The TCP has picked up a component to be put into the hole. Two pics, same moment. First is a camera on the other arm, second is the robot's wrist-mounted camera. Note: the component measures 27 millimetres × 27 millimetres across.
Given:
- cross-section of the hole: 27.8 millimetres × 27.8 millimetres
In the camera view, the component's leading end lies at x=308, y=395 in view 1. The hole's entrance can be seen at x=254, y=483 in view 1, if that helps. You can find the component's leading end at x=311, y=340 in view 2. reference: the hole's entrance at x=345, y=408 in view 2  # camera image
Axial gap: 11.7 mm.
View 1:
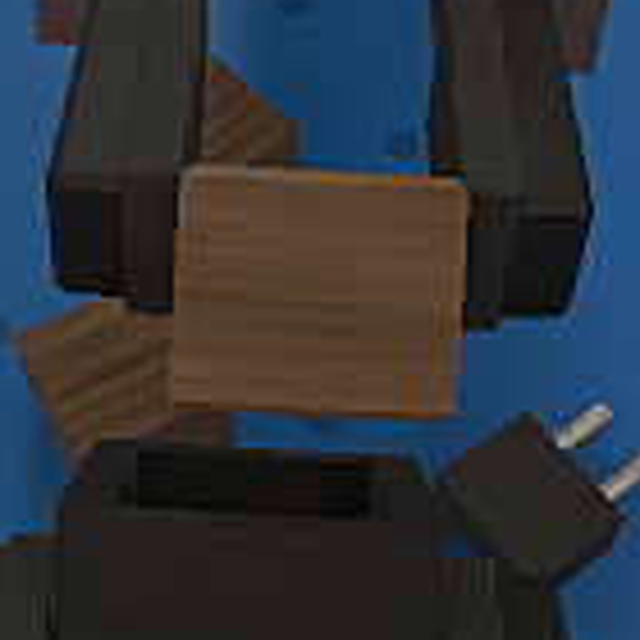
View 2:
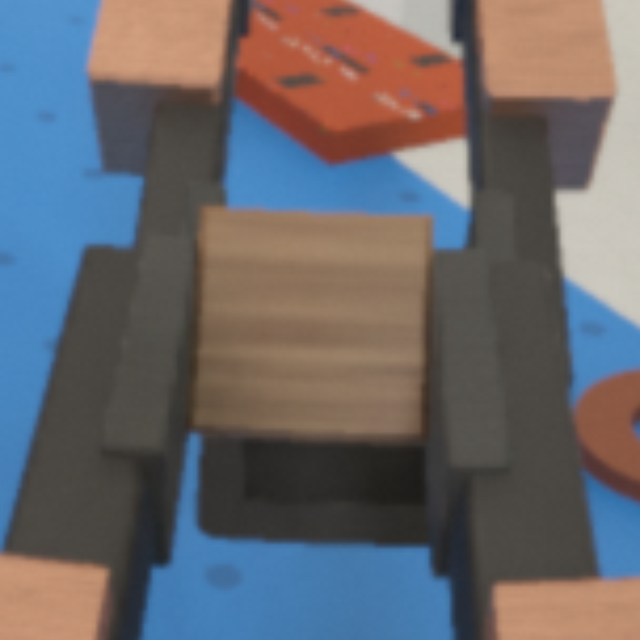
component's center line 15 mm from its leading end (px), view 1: x=316, y=251
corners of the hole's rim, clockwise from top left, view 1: x=138, y=449, x=372, y=462, x=391, y=520, x=113, y=504
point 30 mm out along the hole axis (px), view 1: x=268, y=213
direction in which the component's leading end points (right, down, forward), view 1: [-0.05, 0.99, -0.14]
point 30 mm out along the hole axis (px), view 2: x=353, y=401
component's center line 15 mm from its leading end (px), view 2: x=311, y=330
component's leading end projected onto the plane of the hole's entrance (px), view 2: x=311, y=347
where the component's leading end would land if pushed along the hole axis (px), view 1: x=302, y=504

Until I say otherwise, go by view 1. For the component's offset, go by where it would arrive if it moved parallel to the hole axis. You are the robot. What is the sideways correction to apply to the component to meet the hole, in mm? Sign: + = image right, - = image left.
-5 mm

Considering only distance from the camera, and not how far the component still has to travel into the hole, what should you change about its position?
Move it farther from the camera

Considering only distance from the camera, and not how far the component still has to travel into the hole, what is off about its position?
It is too close to the camera

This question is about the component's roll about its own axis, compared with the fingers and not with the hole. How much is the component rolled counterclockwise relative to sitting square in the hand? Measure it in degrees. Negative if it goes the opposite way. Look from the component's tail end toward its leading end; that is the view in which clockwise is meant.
0
